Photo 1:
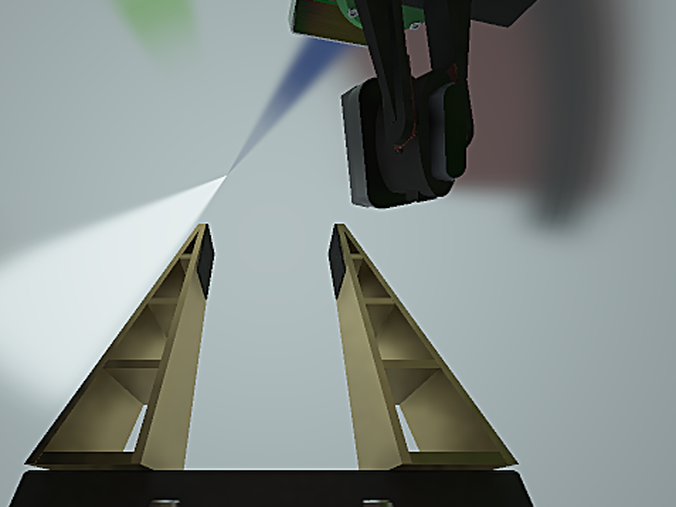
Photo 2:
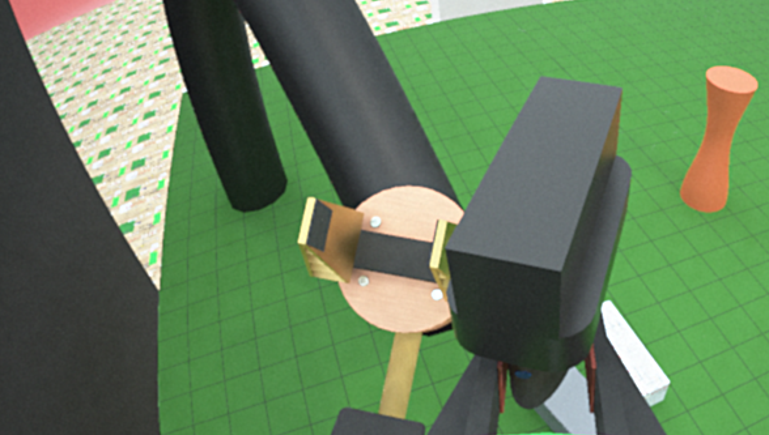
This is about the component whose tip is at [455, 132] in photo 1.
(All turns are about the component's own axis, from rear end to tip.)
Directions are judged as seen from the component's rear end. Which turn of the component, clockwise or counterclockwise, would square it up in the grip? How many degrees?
counterclockwise, 15 degrees
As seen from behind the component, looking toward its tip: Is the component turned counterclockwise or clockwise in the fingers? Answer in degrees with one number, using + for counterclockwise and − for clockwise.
-15
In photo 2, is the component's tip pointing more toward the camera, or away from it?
away
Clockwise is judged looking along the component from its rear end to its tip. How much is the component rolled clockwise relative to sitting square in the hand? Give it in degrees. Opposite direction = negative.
+15
